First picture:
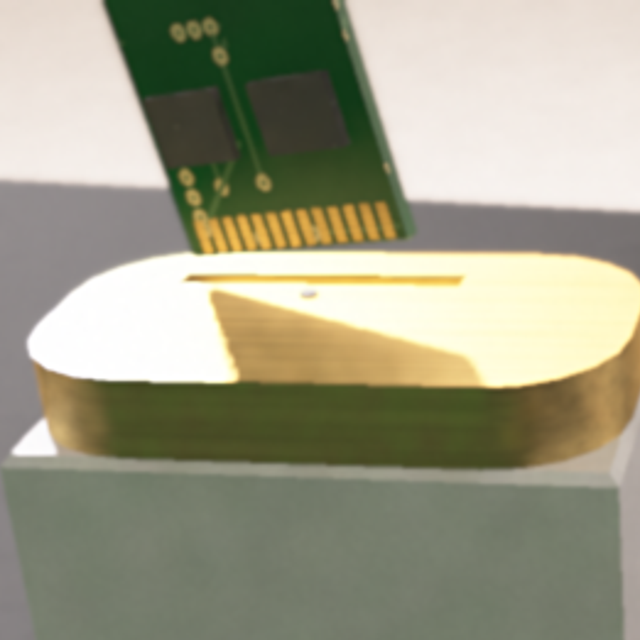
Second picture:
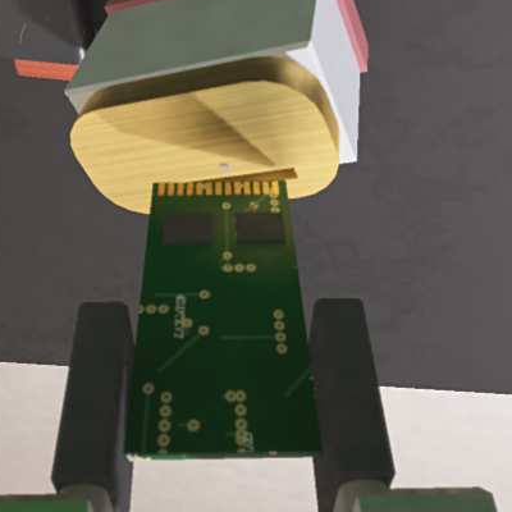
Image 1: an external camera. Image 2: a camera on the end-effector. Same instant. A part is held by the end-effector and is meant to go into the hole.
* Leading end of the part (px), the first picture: (301, 246)
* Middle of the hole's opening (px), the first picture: (320, 279)
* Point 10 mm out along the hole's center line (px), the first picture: (310, 185)
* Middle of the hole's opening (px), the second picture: (232, 181)
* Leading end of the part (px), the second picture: (219, 183)
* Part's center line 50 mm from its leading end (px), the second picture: (222, 420)
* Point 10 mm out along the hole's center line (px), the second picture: (224, 216)
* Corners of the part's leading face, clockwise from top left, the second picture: (152, 181), (286, 180), (285, 185), (153, 187)
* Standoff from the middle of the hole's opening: 5 mm
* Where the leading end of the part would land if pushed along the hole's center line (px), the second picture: (224, 165)
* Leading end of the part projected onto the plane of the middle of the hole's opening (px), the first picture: (307, 297)
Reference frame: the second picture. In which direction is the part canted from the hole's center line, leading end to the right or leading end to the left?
Left
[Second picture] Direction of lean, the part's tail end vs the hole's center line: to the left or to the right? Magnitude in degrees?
Right, 11°
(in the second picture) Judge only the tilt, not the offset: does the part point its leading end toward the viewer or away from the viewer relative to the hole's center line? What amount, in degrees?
Away, 6°
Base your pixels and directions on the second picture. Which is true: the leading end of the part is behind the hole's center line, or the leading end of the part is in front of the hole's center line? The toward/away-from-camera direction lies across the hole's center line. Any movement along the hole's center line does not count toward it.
In front
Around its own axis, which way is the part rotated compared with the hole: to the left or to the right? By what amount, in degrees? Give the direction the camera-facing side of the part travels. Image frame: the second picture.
Right, 21°
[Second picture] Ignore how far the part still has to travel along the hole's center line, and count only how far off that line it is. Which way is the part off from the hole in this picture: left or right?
left
